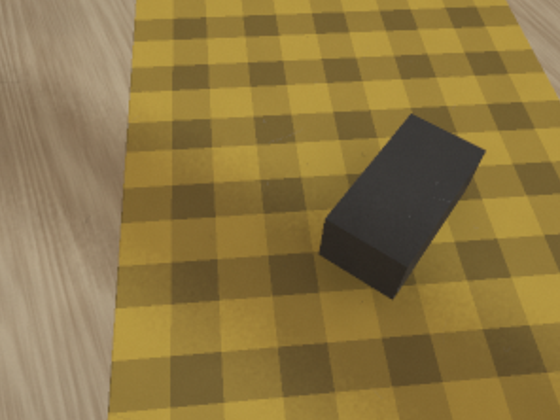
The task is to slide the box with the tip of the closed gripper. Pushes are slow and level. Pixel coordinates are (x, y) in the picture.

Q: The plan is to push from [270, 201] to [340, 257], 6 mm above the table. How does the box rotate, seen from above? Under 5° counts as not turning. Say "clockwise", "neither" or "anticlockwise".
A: anticlockwise
